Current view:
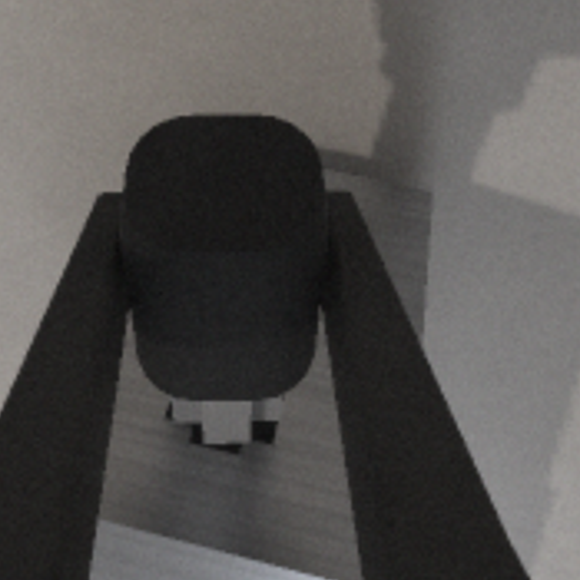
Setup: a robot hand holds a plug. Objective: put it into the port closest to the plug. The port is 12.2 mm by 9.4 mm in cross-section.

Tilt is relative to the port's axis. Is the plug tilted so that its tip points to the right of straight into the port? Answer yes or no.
yes
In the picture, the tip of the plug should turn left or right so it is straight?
left
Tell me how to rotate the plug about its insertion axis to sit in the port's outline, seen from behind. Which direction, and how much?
Clockwise, 13 degrees
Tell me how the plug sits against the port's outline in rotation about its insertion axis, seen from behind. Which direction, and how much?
Counterclockwise, 13 degrees
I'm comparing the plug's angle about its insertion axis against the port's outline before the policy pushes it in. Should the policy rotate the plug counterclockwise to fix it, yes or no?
No.
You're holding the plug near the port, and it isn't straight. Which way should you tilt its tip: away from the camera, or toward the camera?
toward
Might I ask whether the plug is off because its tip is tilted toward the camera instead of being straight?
No
